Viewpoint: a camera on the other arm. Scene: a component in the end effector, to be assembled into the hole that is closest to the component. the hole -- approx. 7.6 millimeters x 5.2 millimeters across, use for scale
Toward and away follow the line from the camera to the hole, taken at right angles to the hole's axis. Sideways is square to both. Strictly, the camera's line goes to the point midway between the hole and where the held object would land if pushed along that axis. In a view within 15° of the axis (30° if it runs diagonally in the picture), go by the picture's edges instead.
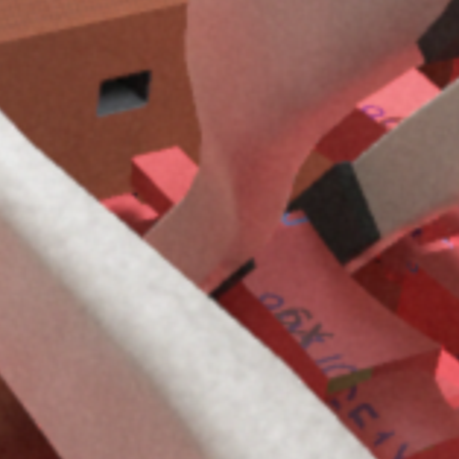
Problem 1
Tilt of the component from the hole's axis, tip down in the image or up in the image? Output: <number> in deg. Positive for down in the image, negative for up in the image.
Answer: -2

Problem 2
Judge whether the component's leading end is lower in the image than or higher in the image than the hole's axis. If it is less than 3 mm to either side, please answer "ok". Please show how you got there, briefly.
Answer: Tip at [152, 165], hole at [124, 92]
Gap along the axis ≈ 9.1 mm
Pushed straight in, it lands at [117, 132]
Its miss has a component of 34.0 px down in the image
Scale that way ≈ 7.59 px/mm
Offset = 34.0 / 7.59 = 4.5 mm
Answer: lower

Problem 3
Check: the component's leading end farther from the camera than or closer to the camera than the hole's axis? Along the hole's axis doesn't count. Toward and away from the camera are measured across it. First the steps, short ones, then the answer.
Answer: Tip at [152, 165], hole at [124, 92]
Gap along the axis ≈ 9.1 mm
Pushed straight in, it lands at [117, 132]
Its miss has a component of 21.8 px farther from the camera
Scale that way ≈ 5.36 px/mm
Offset = 21.8 / 5.36 = 4.1 mm
Answer: farther

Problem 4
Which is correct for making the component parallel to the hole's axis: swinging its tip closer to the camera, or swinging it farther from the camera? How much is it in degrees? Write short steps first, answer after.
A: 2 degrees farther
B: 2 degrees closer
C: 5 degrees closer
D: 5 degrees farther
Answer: If it were straight, the component would be seen about 46° from end-on
It's seen about 44° from end-on
Its back end leans 46 - 44 = 2° closer to the camera, so its tip points farther from the camera
Answer: B
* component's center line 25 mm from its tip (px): [253, 271]
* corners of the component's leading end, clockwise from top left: [131, 157], [176, 146], [173, 174], [128, 184]
